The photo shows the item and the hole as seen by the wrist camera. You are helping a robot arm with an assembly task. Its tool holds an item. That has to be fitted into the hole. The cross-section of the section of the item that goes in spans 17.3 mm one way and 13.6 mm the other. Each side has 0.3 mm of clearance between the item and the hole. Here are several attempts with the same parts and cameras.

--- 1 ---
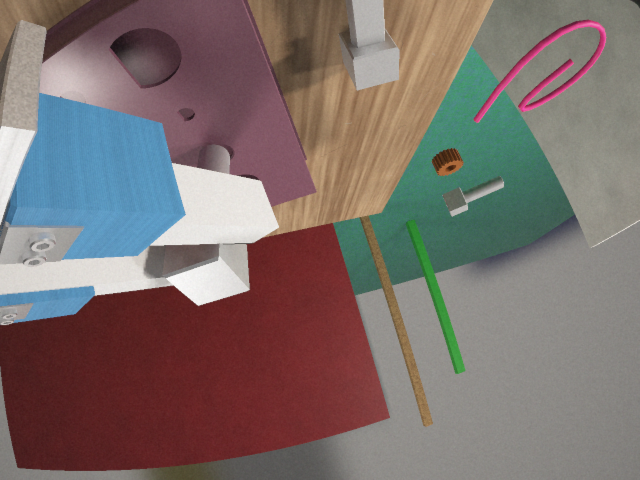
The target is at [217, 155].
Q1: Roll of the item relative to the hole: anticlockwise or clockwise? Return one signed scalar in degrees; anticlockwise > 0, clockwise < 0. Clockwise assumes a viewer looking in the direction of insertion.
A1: +3

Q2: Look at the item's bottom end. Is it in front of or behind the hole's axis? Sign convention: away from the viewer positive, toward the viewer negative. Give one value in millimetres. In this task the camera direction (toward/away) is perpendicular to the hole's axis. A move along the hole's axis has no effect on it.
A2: -5.5

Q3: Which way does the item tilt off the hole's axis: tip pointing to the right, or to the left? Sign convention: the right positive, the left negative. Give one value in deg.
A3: +7
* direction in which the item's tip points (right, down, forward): [-0.18, -0.76, 0.63]
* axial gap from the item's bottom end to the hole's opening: 5.2 mm

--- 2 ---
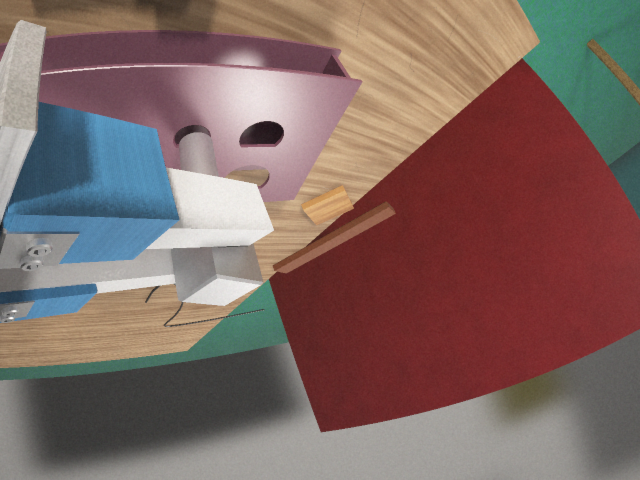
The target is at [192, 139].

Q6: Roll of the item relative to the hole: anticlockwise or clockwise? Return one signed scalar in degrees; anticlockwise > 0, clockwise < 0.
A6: -32

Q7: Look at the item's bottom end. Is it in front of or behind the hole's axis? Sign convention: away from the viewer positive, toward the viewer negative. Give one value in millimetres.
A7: +1.4

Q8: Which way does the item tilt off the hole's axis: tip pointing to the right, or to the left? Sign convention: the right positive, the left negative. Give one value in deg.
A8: +2
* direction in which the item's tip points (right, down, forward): [-0.30, -0.86, 0.41]
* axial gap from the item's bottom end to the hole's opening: 2.7 mm

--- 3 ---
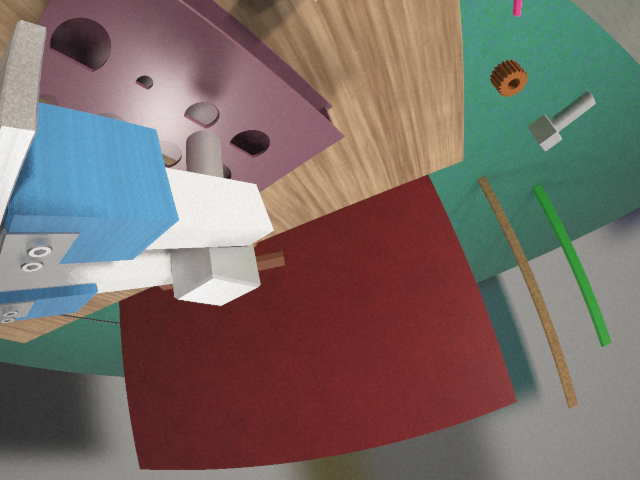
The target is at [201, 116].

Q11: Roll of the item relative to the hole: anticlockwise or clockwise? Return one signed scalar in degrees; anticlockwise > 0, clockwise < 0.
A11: 0

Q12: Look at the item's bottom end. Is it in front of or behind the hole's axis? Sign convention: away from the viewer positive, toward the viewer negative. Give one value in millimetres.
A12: 0.0

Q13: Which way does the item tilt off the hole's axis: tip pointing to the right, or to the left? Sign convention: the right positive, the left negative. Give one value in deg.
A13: 0
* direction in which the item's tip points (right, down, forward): [-0.24, -0.87, 0.42]
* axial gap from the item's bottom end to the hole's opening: 19.9 mm

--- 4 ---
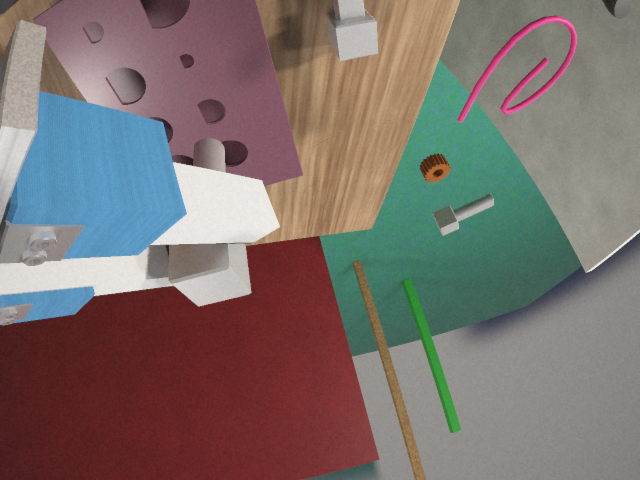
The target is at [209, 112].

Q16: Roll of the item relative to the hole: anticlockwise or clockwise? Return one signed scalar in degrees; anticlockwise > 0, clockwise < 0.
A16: 0

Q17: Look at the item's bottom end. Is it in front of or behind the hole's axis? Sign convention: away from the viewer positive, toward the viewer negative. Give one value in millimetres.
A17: -2.5

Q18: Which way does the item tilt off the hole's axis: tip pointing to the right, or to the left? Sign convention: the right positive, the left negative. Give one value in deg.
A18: +1
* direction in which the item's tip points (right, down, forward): [-0.21, -0.82, 0.54]
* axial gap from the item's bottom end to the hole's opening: 36.7 mm

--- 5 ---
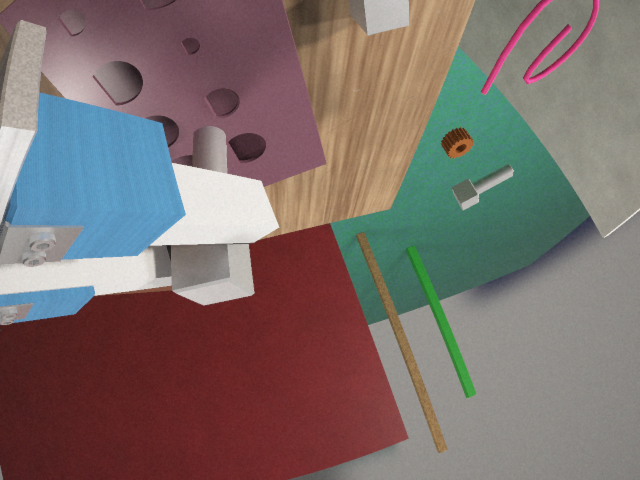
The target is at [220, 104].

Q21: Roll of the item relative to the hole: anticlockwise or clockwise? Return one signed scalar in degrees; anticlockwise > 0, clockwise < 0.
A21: +1

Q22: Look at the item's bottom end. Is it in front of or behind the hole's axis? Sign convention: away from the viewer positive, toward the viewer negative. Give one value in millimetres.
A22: +8.5

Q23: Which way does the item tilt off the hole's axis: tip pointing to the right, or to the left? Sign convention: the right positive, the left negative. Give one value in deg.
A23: +7
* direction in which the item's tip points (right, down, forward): [-0.18, -0.90, 0.39]
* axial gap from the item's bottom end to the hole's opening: 13.8 mm

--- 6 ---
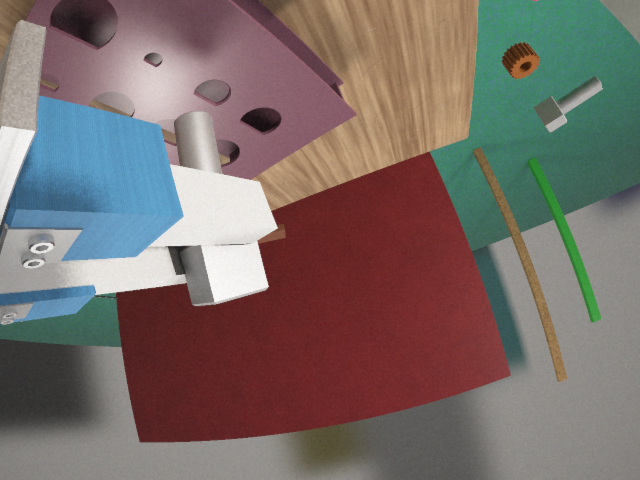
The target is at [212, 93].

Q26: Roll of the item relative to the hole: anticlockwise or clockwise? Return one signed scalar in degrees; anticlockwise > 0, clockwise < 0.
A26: +19

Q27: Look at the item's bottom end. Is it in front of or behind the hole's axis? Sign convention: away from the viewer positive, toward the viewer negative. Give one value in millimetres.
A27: -9.4

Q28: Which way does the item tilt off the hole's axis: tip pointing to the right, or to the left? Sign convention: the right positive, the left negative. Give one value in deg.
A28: -4
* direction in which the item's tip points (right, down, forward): [-0.25, -0.97, 0.04]
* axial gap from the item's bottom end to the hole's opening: 25.5 mm

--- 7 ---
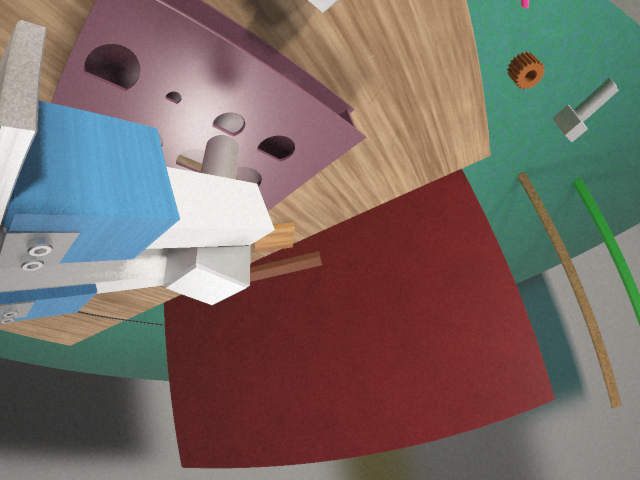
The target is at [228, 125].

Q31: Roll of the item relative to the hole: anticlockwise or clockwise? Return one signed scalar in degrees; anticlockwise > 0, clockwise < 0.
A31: -4

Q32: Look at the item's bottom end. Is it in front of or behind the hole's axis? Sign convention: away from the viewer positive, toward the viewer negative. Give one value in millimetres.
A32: -8.9

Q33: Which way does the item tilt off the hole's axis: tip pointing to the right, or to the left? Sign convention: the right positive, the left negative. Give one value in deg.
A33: +8
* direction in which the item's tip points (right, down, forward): [-0.09, -0.83, 0.56]
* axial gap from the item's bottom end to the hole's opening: 27.1 mm
